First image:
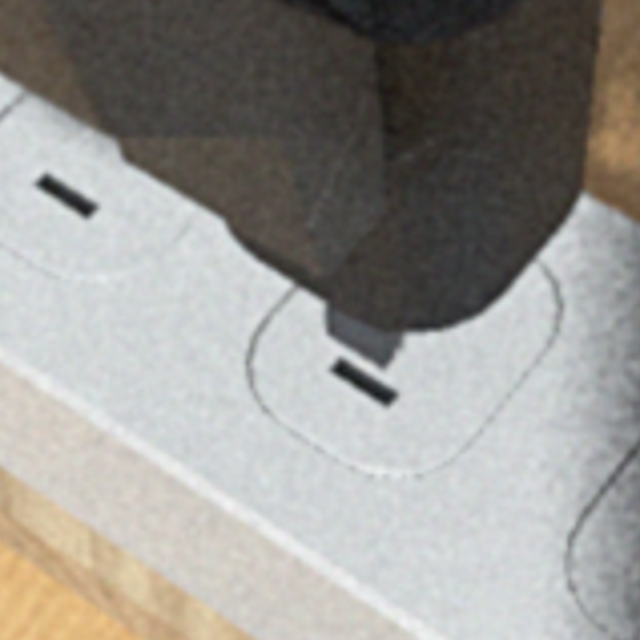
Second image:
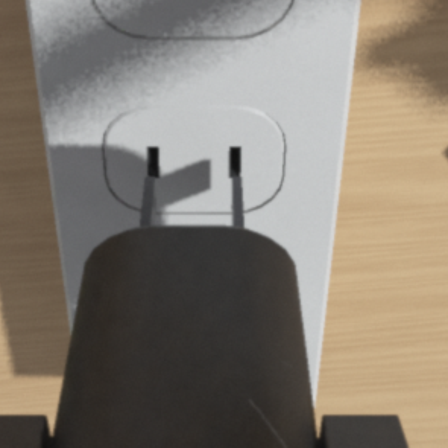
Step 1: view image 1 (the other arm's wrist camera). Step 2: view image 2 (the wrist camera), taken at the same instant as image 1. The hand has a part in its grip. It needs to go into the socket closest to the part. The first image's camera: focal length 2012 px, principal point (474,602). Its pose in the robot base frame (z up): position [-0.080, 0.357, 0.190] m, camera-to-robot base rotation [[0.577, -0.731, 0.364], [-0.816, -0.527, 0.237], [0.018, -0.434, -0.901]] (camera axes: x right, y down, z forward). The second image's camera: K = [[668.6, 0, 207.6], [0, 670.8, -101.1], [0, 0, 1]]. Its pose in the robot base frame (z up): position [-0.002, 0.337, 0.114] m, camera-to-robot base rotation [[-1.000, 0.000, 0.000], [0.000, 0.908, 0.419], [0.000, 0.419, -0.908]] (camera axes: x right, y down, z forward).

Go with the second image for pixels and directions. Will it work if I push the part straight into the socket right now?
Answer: Yes. It's lined up and straight, so guide it straight in.
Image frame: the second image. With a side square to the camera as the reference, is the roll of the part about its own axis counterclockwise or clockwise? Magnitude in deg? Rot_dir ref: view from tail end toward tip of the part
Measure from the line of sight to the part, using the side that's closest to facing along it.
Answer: 1.7° counterclockwise
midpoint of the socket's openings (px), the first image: (405,333)
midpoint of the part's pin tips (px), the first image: (403,299)
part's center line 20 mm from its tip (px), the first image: (400,154)
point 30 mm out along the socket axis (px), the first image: (401,116)
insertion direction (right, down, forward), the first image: [-0.02, 0.43, 0.90]
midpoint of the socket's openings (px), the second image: (194,162)
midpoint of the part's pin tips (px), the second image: (193,190)
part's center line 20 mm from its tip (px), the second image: (189,324)
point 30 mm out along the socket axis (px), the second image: (189,365)
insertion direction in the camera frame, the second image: [0.00, -0.42, 0.91]
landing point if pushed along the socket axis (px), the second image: (194,163)
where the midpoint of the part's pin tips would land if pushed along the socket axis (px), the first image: (404,332)
